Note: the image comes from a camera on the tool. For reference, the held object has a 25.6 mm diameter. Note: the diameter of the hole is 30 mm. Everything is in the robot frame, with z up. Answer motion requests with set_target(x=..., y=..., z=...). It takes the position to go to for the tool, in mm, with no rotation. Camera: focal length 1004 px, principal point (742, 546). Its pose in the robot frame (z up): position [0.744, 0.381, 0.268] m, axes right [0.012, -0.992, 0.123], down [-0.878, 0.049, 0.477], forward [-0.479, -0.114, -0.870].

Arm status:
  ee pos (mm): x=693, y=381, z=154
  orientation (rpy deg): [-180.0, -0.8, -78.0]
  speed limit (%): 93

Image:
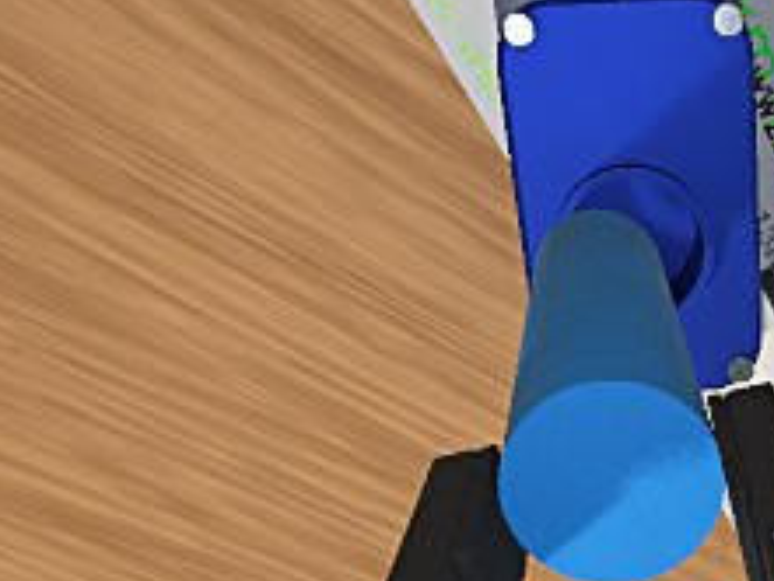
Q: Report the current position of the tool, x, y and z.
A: x=693, y=381, z=154
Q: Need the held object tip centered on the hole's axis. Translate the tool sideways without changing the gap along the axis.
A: set_target(x=695, y=374, z=154)
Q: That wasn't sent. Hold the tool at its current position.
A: set_target(x=693, y=381, z=154)
